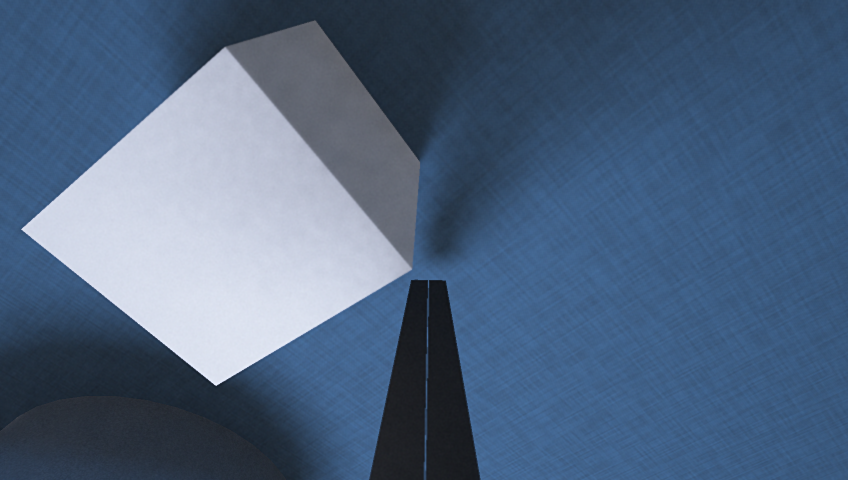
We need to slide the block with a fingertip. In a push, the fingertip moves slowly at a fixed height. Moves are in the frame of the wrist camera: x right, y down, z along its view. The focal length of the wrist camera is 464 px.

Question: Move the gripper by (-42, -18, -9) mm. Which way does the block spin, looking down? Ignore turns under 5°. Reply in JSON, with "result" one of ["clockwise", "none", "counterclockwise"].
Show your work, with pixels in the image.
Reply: The push goes from (428, 295) to (243, 219).
In the image, it goes mostly left.
The center of mass is at (269, 187). Projected to the push's height, it's at (285, 167).
The push's line passes below the center of mass.
Pushing left, below the center of mass, turns it clockwise.
Answer: {"result": "clockwise"}
